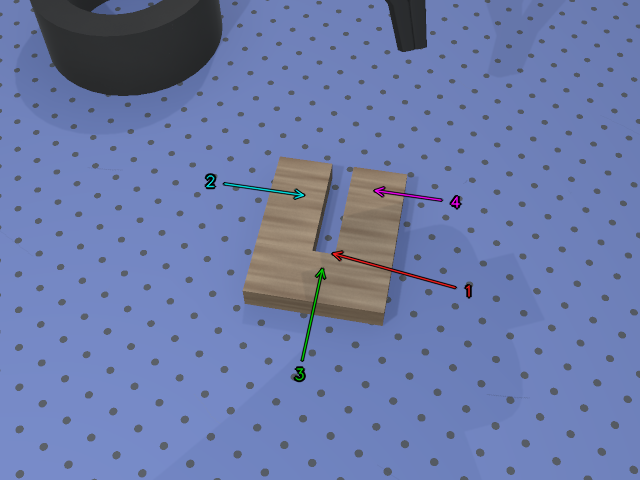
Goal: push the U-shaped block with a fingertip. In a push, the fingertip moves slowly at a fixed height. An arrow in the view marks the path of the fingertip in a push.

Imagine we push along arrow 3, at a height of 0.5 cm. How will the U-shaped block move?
It slides along with almost no turn.
